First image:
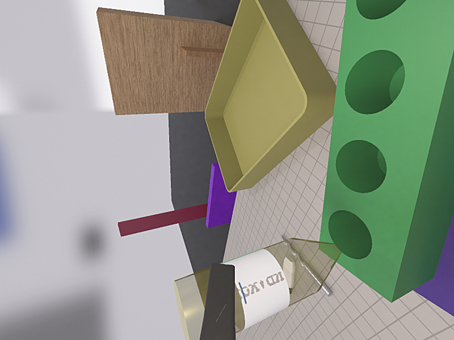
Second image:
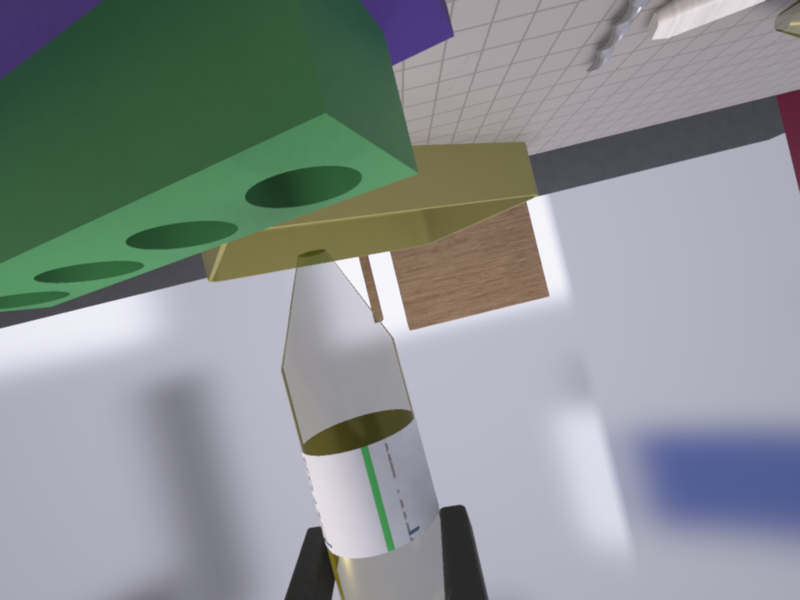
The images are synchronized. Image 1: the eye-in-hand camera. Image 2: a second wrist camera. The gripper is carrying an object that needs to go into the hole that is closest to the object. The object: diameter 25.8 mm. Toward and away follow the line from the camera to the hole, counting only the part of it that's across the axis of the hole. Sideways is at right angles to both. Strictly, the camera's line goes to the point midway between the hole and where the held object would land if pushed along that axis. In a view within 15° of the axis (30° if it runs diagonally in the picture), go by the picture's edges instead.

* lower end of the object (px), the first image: (335, 249)
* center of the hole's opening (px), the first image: (348, 234)
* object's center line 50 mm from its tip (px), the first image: (253, 284)
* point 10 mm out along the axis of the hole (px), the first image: (335, 238)
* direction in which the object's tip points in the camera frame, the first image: [0.91, -0.17, 0.38]
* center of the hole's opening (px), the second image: (305, 189)
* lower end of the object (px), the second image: (311, 253)
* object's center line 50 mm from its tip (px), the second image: (369, 469)
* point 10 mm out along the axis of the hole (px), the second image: (315, 229)
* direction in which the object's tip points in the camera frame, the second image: [-0.26, -0.97, 0.02]
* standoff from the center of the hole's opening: 16.2 mm
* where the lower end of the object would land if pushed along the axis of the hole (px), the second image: (294, 183)
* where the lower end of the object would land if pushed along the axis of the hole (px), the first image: (357, 241)

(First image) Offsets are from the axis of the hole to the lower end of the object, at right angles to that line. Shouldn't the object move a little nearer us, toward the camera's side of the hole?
No
